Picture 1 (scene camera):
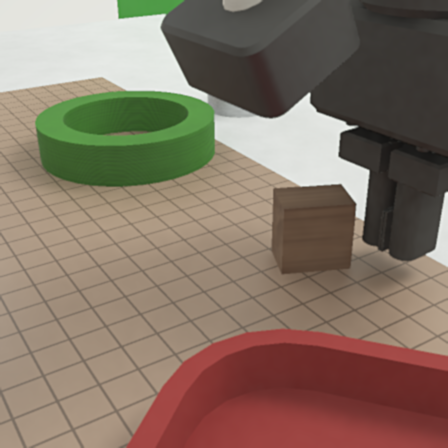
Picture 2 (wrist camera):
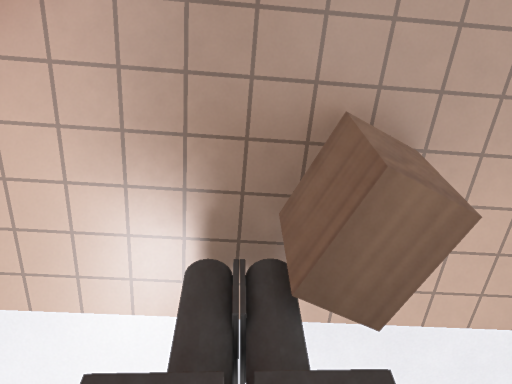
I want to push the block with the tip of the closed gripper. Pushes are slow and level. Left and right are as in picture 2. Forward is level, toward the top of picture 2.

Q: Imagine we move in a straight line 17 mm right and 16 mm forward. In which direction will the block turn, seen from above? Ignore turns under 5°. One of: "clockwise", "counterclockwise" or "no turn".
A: no turn
